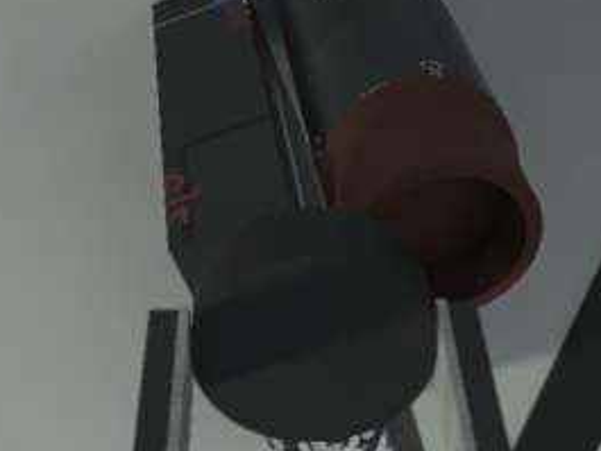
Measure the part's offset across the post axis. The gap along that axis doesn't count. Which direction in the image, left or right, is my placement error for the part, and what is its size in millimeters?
Left, 22.4 mm

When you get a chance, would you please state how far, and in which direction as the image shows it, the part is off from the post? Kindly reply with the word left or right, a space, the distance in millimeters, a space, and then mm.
left 22.4 mm

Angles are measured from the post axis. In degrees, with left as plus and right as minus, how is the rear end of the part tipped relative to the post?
+6°

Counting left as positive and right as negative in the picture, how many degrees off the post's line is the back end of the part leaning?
6°

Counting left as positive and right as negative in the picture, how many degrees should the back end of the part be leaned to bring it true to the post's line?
-6°
